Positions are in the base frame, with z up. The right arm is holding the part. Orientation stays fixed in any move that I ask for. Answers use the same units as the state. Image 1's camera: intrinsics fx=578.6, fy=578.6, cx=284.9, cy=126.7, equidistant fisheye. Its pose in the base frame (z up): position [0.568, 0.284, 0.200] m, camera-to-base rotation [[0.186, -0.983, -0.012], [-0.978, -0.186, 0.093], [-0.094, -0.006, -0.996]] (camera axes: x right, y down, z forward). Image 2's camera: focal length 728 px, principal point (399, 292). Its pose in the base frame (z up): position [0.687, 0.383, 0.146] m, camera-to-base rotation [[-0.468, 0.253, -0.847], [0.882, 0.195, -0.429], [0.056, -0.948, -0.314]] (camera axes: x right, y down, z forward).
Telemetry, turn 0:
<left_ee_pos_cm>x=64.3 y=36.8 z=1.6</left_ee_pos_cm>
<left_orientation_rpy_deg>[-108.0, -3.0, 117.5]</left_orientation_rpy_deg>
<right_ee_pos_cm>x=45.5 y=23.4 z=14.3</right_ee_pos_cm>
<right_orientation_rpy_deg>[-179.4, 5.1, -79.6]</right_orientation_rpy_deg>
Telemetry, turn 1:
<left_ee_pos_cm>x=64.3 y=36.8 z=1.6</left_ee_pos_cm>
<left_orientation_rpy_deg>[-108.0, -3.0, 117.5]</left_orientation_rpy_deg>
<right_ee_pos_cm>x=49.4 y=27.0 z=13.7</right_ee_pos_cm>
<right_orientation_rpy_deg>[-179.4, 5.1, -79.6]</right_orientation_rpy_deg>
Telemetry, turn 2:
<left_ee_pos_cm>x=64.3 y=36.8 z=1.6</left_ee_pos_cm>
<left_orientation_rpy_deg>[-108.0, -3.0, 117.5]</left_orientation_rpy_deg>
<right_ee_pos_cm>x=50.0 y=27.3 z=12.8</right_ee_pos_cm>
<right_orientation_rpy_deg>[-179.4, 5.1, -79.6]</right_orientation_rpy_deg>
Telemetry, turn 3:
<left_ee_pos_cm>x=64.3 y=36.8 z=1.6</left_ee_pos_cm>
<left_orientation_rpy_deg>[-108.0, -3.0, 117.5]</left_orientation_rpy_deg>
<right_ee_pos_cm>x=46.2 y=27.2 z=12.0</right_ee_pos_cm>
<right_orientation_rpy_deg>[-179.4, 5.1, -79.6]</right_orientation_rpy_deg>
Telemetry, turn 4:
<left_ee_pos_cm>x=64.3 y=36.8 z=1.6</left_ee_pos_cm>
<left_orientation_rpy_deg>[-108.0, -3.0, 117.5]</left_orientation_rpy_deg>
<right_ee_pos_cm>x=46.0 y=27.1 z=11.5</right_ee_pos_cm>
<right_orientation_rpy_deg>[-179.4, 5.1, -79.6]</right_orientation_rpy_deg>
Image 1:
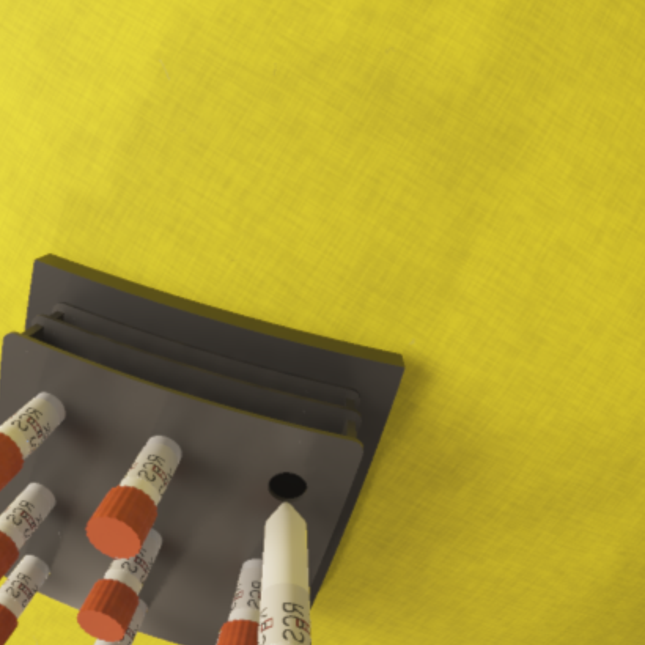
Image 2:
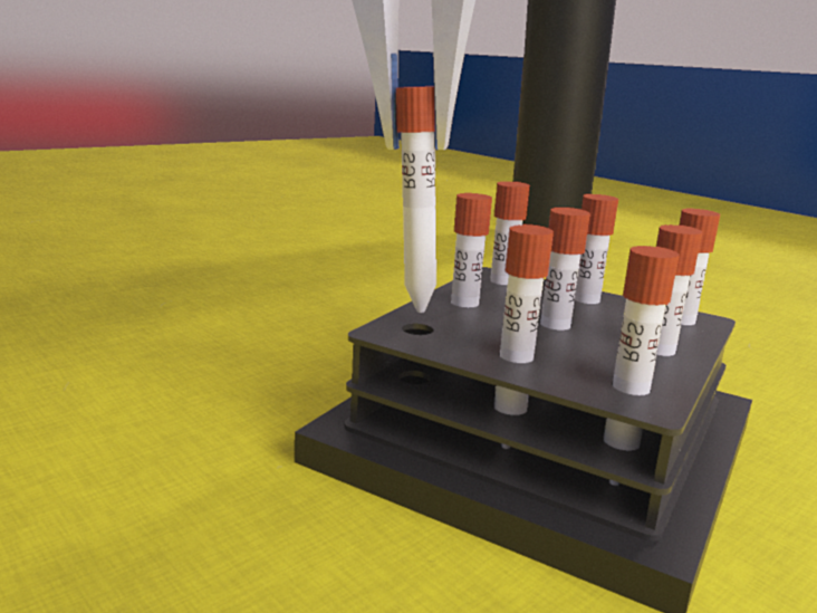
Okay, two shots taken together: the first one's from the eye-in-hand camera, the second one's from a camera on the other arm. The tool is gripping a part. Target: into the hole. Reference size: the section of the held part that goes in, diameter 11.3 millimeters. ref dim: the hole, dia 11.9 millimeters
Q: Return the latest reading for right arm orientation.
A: [-179.4, 5.1, -79.6]

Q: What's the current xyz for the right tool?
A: x=46.0 y=27.1 z=11.5

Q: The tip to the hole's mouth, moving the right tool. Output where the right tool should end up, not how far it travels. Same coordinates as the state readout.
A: x=46.3 y=27.2 z=10.9
